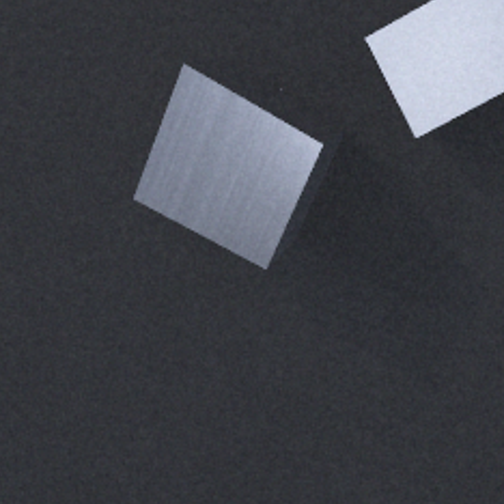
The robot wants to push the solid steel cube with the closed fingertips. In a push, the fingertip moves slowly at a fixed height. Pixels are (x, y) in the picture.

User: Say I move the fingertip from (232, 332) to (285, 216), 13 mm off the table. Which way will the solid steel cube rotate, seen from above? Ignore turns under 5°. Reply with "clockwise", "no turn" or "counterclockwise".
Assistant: counterclockwise

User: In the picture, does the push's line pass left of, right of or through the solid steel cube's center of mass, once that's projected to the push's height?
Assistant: Right of it

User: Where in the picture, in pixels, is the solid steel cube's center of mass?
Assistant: (246, 161)
